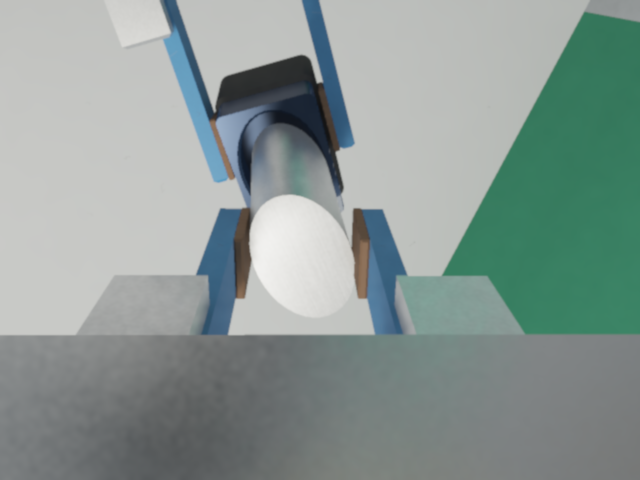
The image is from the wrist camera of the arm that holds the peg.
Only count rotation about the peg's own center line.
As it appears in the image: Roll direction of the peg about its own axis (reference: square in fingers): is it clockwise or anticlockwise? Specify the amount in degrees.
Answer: 22° anticlockwise

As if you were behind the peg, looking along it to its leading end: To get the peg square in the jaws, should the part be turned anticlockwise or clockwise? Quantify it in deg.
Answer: 22° clockwise

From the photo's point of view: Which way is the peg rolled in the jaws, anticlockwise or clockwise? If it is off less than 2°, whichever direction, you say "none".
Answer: Anticlockwise
